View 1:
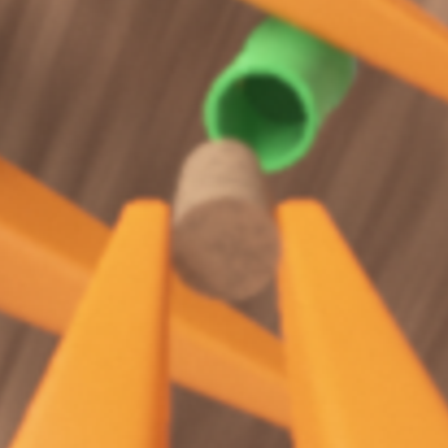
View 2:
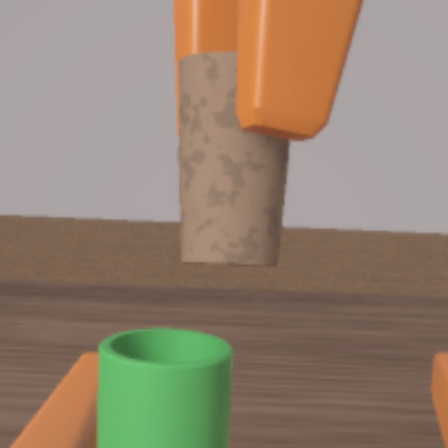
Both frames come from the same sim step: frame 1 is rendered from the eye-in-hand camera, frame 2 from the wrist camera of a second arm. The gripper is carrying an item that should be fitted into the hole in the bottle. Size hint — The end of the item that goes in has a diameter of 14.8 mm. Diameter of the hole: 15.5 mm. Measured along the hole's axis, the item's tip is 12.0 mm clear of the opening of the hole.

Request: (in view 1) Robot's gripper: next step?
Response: Swing the item's rear end 12° to the left and 5° toward the top of the picture, pivoting on its leading end. Move the item 0.39 cm to the right and 0.73 cm toward the top of the picture. Then push it straight in.
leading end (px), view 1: (223, 179)
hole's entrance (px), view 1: (260, 117)
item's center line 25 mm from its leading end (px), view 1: (225, 243)
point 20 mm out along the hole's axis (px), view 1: (238, 148)
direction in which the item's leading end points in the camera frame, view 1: [0.01, -0.30, 0.95]
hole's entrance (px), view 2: (166, 345)
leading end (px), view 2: (229, 264)
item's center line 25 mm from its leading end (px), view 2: (236, 79)
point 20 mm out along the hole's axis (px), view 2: (171, 201)
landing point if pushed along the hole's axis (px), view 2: (225, 349)
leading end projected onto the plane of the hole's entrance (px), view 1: (237, 159)
